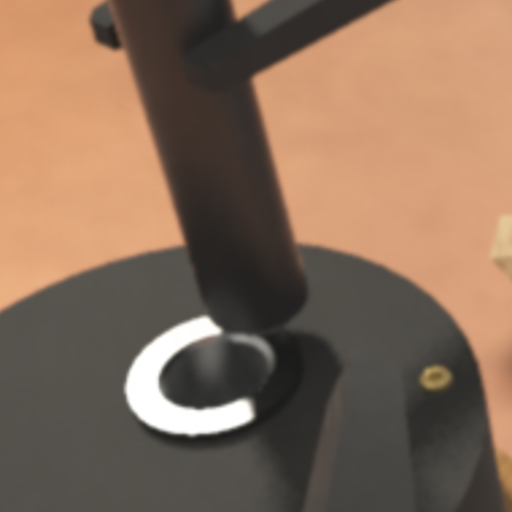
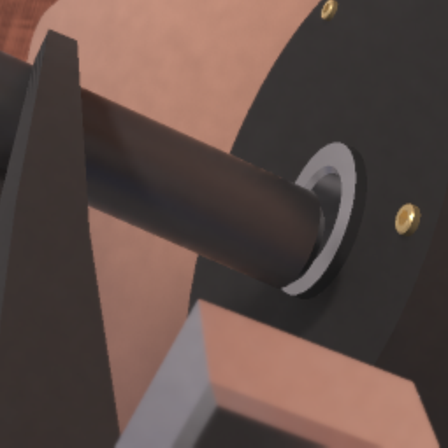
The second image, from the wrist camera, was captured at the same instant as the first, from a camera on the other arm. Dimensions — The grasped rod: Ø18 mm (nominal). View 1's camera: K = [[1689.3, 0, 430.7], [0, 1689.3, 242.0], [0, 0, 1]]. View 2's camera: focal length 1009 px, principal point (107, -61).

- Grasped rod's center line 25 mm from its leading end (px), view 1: (225, 190)
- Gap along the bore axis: 5 mm

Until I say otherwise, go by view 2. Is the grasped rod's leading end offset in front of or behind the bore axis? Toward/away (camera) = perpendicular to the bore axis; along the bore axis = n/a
In front
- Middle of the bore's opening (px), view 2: (313, 216)
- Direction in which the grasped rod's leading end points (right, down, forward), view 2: [0.90, 0.43, 0.13]
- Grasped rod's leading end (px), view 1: (260, 310)

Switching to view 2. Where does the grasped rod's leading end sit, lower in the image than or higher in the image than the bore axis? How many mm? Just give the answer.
5 mm lower

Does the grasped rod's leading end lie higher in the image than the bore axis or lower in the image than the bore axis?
Lower
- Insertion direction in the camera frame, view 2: [0.91, 0.40, 0.12]

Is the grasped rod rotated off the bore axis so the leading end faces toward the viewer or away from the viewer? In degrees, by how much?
1° away
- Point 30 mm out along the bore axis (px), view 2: (170, 157)
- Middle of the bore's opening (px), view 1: (214, 370)
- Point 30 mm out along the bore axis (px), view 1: (173, 229)
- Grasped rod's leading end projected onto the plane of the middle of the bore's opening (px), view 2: (326, 253)
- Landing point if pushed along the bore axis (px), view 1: (265, 331)
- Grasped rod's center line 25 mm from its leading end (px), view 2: (177, 187)

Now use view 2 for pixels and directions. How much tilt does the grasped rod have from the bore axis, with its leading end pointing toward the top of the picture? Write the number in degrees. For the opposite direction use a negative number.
-1

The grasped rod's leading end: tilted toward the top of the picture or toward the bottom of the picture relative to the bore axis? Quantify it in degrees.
1° down
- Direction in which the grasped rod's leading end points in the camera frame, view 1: [0.17, 0.80, 0.58]
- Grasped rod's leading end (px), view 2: (302, 243)

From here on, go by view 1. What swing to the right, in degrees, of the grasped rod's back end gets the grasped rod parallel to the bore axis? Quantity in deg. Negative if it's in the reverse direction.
1
